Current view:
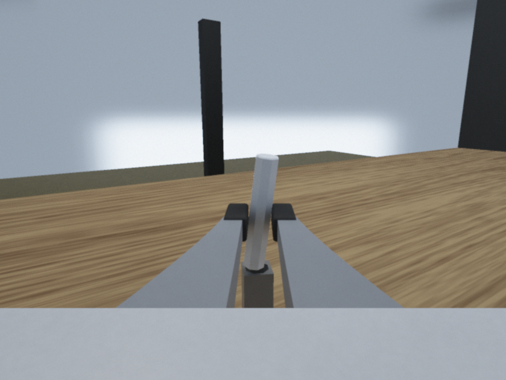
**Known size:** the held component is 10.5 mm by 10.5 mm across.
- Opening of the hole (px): (256,267)
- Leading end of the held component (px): (253,265)
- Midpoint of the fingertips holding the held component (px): (259,213)
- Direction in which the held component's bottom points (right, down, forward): [-0.12, 0.95, 0.28]
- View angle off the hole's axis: 62.3°
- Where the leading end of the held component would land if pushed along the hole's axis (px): (253,270)

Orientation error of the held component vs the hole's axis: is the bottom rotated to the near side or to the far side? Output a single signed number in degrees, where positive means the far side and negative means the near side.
4.1

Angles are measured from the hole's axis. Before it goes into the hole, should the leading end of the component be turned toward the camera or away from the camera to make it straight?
toward

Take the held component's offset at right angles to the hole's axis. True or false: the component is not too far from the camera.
True

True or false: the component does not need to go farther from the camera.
False

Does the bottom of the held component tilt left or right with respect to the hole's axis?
Left
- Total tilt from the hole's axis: 7.9°
